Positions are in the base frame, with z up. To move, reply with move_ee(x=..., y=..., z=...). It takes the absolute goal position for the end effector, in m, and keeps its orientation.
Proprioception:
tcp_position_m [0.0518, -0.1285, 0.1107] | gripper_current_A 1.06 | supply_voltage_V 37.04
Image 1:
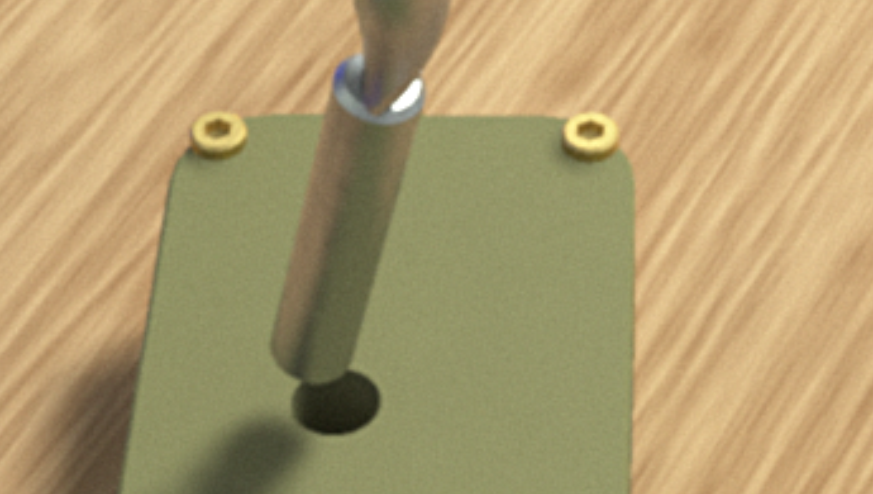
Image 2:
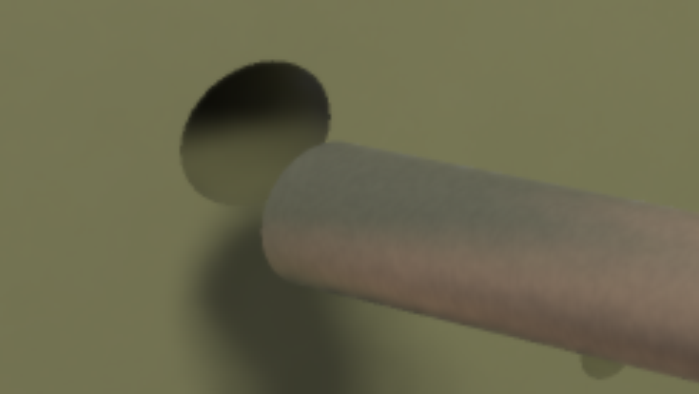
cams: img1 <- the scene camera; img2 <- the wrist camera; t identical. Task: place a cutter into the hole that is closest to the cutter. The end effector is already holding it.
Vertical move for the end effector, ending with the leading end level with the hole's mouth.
move_ee(x=0.0518, y=-0.1285, z=0.1013)
